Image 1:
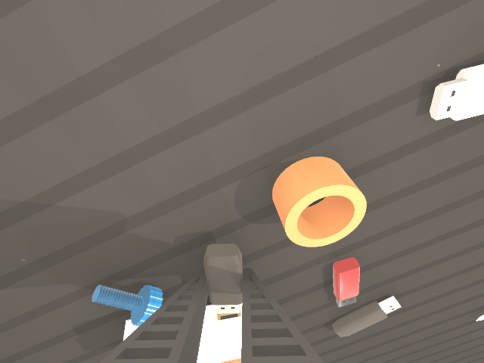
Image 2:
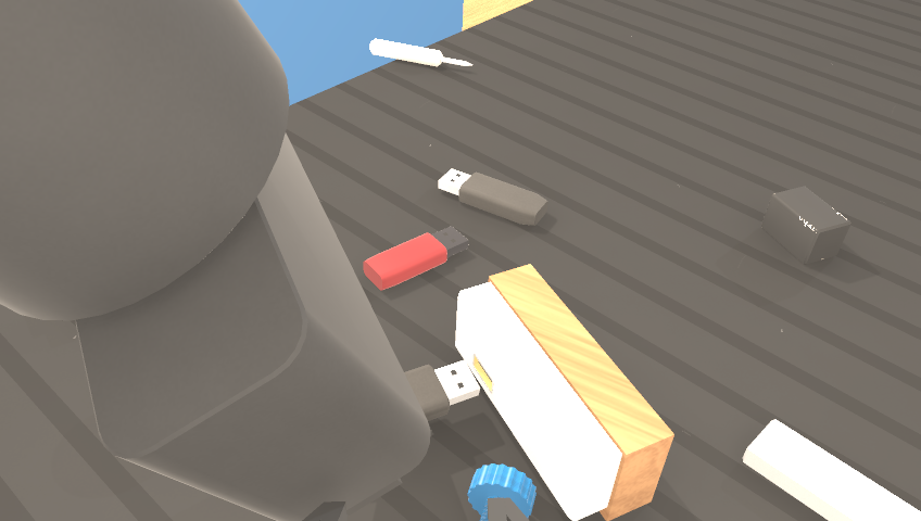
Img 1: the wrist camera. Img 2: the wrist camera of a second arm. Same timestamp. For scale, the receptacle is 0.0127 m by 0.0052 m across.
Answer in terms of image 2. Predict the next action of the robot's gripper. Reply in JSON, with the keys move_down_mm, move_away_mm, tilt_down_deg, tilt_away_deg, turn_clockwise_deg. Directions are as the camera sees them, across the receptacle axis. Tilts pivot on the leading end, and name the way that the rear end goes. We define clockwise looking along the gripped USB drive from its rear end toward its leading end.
{"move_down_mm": 0.0, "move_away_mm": -0.1, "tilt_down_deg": 0, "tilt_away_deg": 0, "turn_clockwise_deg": -10}
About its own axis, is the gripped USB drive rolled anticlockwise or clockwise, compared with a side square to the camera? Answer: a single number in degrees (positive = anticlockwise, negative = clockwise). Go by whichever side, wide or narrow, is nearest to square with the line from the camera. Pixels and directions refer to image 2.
+28
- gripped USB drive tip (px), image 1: [228, 309]
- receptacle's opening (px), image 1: [228, 313]
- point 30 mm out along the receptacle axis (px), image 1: [225, 281]
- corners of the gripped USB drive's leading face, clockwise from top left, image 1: [217, 305], [239, 305], [239, 313], [217, 313]
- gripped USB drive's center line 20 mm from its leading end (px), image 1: [226, 288]
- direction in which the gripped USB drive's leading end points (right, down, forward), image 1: [0.03, 0.79, 0.61]
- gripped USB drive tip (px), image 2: [471, 377]
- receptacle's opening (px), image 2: [482, 373]
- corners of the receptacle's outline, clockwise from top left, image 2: [474, 355], [492, 381], [491, 392], [473, 365]
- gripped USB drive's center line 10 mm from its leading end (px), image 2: [444, 386]
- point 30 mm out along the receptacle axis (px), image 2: [399, 402]
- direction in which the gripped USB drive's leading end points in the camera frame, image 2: [0.90, -0.26, 0.36]
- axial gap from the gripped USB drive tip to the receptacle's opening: 4.1 mm
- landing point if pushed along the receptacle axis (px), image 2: [482, 373]
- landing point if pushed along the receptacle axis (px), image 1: [228, 313]
